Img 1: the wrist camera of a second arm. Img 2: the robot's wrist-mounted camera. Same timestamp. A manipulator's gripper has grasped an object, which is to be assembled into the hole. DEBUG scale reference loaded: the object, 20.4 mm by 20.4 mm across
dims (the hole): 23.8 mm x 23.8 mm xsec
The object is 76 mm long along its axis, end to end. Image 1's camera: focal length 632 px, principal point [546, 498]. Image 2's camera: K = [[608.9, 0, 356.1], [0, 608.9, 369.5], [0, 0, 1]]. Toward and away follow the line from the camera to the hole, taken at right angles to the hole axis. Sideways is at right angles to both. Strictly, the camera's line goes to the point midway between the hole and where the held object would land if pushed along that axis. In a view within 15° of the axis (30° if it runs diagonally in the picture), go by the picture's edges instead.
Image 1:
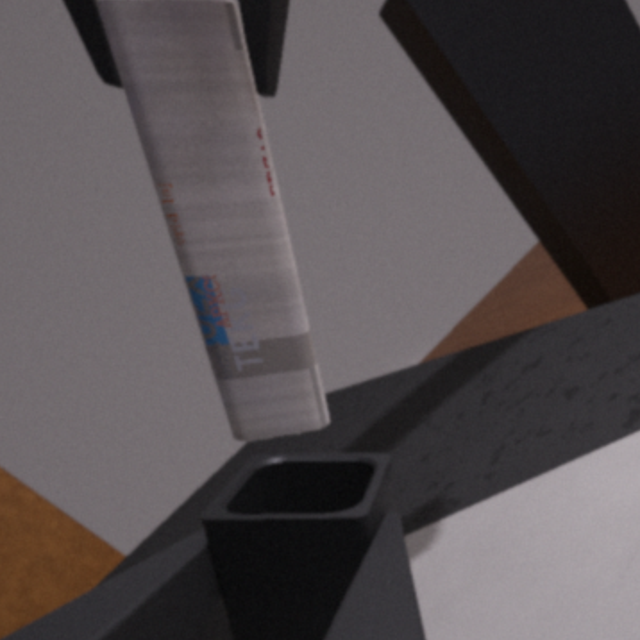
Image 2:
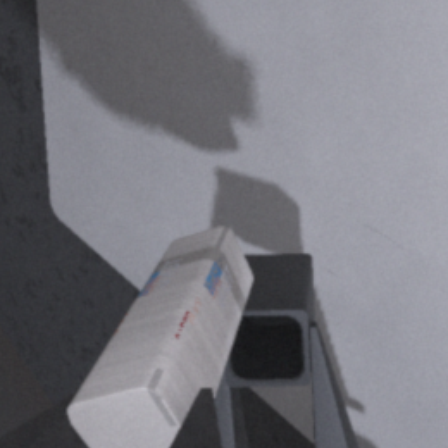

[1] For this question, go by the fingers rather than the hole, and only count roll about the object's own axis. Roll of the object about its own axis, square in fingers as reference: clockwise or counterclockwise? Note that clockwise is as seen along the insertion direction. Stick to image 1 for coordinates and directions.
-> Counterclockwise

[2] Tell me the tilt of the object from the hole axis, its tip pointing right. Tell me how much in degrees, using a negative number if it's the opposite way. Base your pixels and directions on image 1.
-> 4

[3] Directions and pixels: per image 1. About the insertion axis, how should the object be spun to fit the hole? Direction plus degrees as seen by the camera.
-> CW 17°

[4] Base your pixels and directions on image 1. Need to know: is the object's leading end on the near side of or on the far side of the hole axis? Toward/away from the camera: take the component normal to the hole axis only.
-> Far side

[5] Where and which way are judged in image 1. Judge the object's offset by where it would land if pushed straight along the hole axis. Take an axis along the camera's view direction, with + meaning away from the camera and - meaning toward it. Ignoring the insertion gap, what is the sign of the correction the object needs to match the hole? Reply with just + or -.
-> -

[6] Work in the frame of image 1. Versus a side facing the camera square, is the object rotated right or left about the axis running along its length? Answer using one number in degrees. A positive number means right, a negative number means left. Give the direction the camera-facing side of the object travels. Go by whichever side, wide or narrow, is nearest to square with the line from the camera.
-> -4

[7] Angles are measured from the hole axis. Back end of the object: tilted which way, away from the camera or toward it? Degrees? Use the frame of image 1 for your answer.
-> Toward the camera, 4°

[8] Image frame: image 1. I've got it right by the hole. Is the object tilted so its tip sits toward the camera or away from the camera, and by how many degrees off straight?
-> Tip away from the camera, 4°

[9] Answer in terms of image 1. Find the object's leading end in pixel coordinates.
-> [282, 418]

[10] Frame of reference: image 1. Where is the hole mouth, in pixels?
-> [304, 482]

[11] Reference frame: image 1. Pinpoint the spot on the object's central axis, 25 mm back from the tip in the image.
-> [253, 310]

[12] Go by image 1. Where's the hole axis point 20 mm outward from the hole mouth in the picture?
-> [287, 380]

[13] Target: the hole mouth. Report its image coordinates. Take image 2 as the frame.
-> [265, 350]

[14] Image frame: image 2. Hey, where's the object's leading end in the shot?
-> [212, 263]

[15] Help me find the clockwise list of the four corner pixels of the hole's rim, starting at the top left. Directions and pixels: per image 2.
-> [225, 318], [300, 316], [303, 380], [233, 381]

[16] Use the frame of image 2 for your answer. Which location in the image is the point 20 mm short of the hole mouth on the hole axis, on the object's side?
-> [259, 382]

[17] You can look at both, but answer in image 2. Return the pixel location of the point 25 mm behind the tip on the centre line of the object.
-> [192, 305]

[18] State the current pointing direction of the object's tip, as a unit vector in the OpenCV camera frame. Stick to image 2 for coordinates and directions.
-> [0.02, -0.59, 0.81]

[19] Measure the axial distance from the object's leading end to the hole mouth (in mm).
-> 1.8

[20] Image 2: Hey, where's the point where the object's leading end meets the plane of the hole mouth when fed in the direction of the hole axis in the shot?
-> [213, 261]

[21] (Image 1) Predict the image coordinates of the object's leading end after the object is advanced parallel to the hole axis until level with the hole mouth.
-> [283, 425]

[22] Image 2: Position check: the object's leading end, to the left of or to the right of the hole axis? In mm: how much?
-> 23.4 mm left

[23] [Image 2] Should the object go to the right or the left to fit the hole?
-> It should go to the right.
